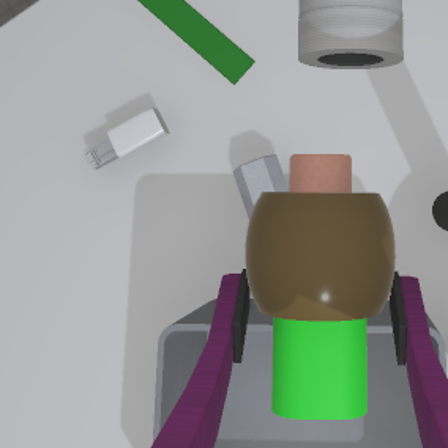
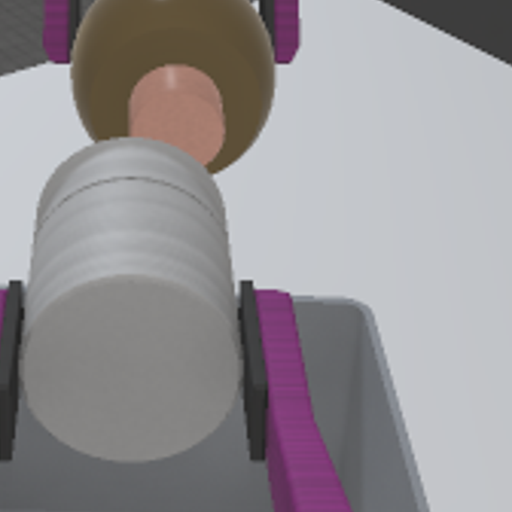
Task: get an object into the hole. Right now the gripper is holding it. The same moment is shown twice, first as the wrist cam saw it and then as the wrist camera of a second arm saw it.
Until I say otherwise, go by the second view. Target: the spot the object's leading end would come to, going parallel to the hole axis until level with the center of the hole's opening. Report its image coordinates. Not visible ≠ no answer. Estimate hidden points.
(183, 220)

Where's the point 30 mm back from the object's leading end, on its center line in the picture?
(169, 29)

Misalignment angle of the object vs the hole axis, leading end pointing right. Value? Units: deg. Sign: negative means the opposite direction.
0

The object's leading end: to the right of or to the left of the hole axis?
right

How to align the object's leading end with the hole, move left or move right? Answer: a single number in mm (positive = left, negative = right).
+5.6

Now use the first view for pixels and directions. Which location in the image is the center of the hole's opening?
(350, 59)

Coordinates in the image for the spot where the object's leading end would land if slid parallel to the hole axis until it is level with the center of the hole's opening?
(321, 59)

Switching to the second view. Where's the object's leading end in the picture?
(177, 133)

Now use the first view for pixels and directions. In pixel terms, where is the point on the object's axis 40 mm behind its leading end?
(319, 386)

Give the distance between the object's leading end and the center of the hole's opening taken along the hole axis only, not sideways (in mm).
18.3 mm

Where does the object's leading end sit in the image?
(320, 155)

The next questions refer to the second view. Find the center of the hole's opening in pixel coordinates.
(131, 221)

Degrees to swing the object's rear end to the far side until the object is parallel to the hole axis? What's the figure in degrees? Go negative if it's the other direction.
-1

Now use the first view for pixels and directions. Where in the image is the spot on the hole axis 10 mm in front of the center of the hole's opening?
(350, 111)

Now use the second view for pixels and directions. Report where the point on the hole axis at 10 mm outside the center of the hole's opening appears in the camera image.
(131, 171)
